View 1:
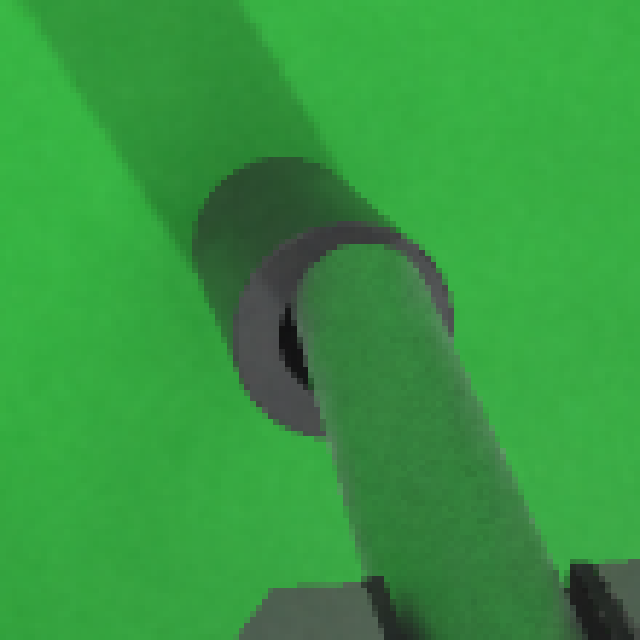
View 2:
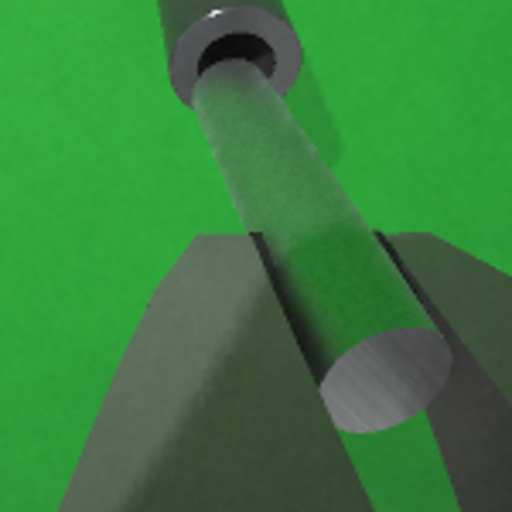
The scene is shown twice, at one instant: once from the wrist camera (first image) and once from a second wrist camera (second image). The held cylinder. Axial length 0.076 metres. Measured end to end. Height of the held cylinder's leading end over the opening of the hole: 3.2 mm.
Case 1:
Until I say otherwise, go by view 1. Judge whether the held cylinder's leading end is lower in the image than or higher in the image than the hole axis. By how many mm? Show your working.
Tip at (359, 303), hole at (345, 334)
Gap along the axis ≈ 3.2 mm
Pushed straight in, it lands at (353, 296)
Its miss has a component of 37.7 px toward the top of the picture
Scale that way ≈ 9.16 px/mm
Offset = 37.7 / 9.16 = 4.1 mm
Final answer: 4.1 mm higher
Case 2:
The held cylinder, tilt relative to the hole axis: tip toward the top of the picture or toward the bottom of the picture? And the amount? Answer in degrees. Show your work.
Tip at (359, 303)
50 mm back along its center line: (473, 620)
If it were straight, that would be at (504, 483)
The difference has a component of 144.0 px toward the bottom of the picture
At about 12.65 px/mm, that's 144.0 / 12.65 = 11.4 mm
Its tail end leans asin(11.4 / 50) = 13° that way, so its tip points toward the top of the picture
Final answer: 13 deg up
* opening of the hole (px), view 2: (236, 66)
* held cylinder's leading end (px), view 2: (231, 95)
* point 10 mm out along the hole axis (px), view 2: (246, 99)
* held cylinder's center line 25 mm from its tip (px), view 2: (265, 157)
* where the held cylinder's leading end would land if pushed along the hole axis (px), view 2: (228, 85)
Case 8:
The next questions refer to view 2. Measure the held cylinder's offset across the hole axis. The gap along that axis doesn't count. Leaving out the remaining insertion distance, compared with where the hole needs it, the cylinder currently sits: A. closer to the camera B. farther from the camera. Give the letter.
B
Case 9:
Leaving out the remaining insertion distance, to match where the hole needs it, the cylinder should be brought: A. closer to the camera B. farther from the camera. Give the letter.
A
